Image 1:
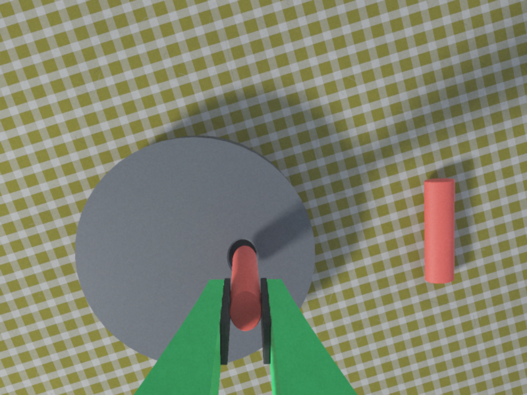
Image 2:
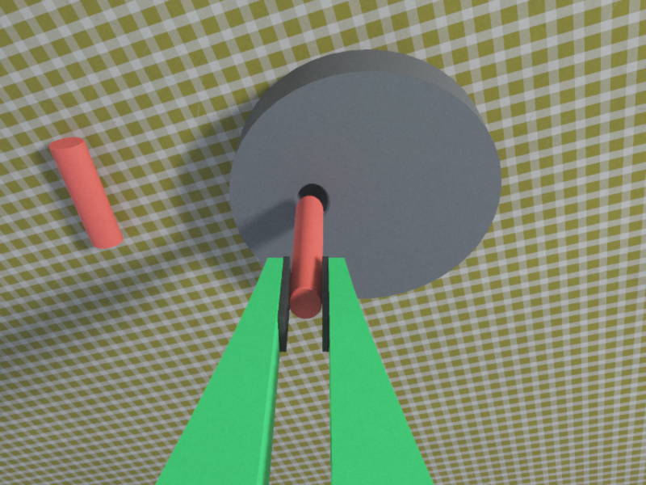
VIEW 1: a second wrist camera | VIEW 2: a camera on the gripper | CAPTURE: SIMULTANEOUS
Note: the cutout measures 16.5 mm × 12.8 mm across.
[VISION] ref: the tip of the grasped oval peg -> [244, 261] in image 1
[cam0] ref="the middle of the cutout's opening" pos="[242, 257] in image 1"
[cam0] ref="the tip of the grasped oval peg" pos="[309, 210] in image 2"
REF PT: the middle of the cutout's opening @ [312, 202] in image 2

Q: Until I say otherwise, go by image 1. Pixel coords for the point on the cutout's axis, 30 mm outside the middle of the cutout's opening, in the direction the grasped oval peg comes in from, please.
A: [242, 281]
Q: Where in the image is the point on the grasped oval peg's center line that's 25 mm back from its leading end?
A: [245, 281]
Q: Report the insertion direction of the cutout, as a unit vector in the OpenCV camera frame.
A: [-0.05, -0.18, 0.98]
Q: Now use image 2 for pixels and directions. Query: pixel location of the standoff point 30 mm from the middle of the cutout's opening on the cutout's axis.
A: [310, 250]
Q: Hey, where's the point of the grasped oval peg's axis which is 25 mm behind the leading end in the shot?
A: [307, 251]
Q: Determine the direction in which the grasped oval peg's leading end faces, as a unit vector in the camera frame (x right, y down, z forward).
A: [0.01, -0.63, 0.78]
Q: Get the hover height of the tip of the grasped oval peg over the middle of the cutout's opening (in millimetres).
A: 6 mm
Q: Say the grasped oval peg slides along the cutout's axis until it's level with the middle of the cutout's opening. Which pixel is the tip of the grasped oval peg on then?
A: [309, 202]
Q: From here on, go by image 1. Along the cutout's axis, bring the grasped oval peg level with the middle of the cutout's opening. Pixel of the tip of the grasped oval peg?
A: [244, 257]
